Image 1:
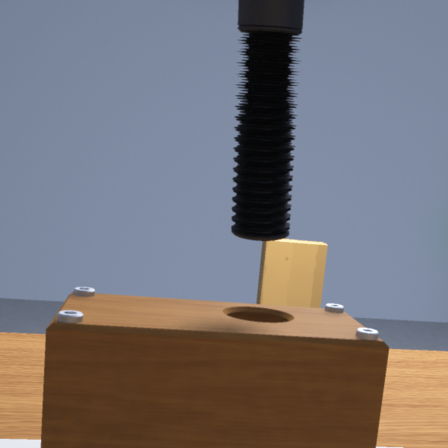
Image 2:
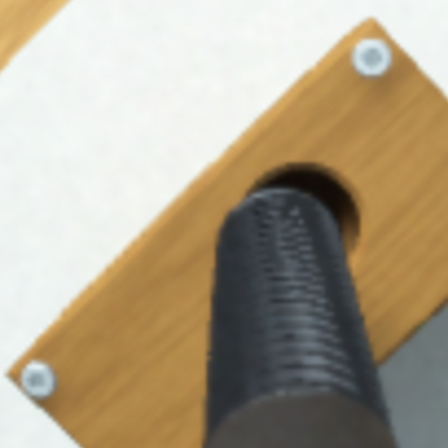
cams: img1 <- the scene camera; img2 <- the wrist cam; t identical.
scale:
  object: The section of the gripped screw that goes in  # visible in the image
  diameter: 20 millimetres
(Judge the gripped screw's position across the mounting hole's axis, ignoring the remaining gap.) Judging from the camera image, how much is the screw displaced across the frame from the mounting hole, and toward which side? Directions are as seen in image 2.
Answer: 3.5 mm toward the left
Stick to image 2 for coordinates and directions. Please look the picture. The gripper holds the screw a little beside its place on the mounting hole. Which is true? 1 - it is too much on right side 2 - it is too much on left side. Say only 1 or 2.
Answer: 2
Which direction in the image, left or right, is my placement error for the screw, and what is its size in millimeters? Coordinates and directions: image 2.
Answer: Left, 3.5 mm
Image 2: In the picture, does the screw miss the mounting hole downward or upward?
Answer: It misses upward in the picture.
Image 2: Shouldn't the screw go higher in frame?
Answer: No
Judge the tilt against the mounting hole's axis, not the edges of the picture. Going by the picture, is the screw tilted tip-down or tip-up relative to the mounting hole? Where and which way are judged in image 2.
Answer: tip-up
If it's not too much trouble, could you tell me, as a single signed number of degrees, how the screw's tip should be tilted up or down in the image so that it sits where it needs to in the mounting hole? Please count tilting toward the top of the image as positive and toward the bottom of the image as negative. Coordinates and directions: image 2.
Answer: -10°
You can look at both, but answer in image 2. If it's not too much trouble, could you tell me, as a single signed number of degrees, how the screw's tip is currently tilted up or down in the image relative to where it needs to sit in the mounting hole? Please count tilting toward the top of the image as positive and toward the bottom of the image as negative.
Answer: +10°
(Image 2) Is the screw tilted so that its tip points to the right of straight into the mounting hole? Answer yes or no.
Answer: no
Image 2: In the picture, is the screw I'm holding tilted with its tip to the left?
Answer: Yes
